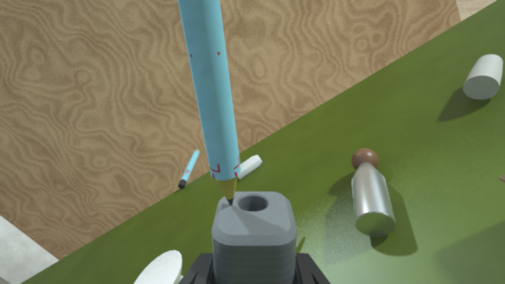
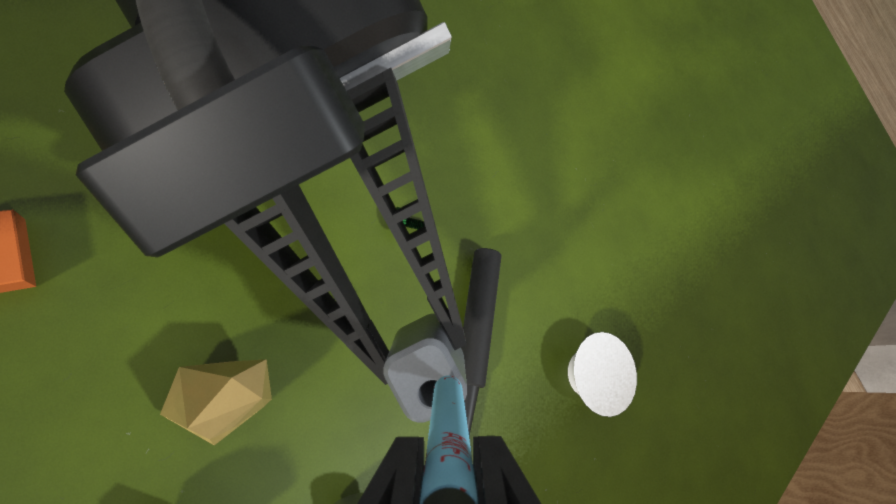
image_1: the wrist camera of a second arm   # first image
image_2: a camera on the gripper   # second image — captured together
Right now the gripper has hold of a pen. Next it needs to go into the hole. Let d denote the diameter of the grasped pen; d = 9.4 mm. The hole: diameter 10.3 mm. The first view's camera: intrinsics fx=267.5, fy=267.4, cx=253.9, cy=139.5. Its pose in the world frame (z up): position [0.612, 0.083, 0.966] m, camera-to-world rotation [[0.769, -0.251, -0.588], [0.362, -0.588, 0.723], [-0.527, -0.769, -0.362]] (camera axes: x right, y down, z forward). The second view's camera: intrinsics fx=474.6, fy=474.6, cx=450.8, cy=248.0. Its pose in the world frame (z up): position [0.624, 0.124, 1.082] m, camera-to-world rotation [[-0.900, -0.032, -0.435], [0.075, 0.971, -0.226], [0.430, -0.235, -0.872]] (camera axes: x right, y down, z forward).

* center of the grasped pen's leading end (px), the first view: [231, 204]
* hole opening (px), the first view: [253, 202]
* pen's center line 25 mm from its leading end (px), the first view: [220, 137]
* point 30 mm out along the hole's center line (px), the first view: [252, 115]
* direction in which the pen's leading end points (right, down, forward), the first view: [0.08, 0.88, 0.46]
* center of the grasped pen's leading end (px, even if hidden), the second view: [448, 381]
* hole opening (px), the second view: [432, 394]
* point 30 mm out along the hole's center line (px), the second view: [429, 436]
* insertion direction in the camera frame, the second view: [-0.01, -0.11, 0.99]
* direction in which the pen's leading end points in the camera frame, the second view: [-0.01, 0.07, 1.00]
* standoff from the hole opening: 0.2 mm
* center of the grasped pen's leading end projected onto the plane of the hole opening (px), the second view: [448, 381]
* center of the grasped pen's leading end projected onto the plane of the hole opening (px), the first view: [231, 204]
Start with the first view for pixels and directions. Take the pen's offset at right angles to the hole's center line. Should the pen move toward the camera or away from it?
away
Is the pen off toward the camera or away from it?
toward
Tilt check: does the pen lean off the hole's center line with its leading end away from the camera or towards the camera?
away
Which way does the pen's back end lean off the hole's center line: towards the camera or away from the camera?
towards
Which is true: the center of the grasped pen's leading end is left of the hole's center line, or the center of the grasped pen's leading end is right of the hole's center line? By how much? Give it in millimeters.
7.4 mm left
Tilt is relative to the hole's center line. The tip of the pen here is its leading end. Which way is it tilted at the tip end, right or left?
right
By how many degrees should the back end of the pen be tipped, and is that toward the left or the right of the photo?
5.2°, toward the right.
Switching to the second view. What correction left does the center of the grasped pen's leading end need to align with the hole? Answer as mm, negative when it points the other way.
+5.5
